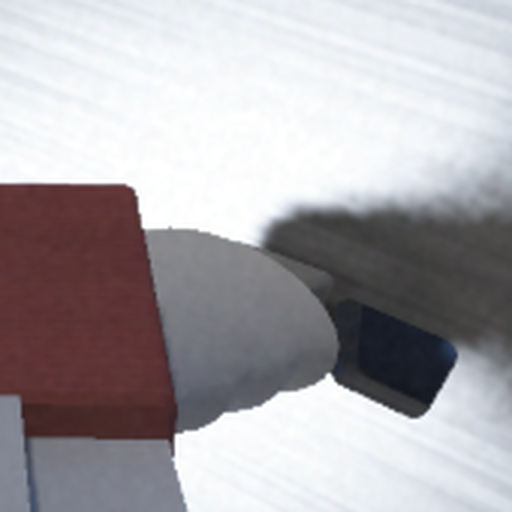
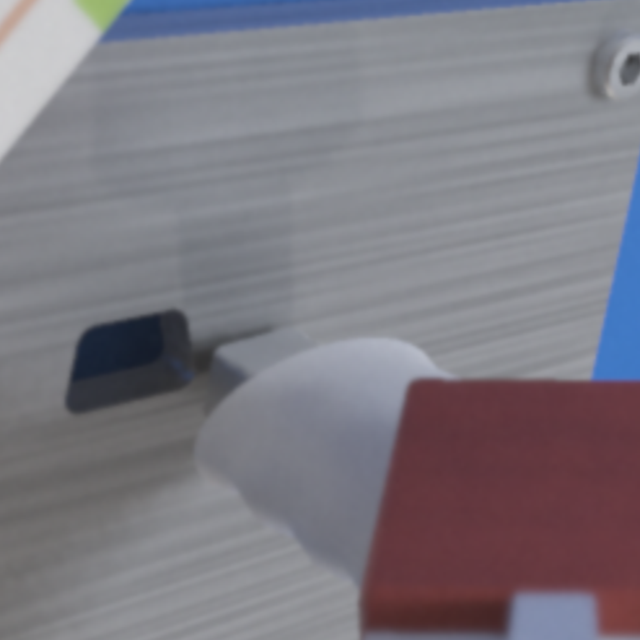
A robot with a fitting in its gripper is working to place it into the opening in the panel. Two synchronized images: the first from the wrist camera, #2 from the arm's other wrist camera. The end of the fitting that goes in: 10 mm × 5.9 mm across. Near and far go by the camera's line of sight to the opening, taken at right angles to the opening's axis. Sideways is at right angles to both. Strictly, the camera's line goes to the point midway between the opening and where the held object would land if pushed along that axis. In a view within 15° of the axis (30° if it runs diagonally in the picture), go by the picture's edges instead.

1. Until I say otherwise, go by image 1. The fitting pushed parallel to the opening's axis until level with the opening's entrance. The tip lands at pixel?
(288, 287)
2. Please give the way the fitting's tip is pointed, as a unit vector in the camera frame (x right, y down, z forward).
[0.69, -0.23, 0.68]
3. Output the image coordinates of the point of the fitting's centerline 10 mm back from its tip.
(206, 312)
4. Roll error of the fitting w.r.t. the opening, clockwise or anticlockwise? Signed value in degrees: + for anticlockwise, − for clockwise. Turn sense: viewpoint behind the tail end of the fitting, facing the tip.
+3
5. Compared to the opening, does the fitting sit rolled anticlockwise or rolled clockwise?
anticlockwise
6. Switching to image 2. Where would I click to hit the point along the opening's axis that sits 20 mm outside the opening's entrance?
(288, 490)
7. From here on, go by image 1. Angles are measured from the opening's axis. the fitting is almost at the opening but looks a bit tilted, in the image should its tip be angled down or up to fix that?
its tip should be angled down.
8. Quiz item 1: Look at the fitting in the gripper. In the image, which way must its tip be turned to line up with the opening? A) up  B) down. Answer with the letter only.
B
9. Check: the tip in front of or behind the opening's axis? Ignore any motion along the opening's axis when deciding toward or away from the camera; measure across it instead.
behind
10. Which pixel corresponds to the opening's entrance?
(386, 360)
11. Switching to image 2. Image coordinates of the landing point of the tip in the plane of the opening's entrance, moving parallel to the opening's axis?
(244, 361)
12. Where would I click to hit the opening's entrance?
(132, 360)
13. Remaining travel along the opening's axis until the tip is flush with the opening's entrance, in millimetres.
1.4 mm
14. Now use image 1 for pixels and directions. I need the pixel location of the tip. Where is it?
(279, 289)
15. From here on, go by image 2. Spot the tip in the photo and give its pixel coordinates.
(254, 369)
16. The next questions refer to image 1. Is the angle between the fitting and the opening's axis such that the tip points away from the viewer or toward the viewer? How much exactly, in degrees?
toward, 2°
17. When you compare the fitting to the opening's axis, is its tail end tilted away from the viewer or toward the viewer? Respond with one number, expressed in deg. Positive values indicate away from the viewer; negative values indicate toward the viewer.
+2
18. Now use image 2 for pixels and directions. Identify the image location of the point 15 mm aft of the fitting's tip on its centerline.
(370, 450)
